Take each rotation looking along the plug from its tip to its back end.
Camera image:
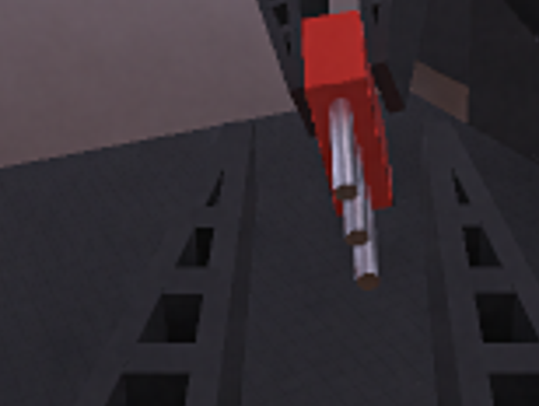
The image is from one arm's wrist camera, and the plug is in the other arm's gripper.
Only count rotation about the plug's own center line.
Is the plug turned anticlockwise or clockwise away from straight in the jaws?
clockwise
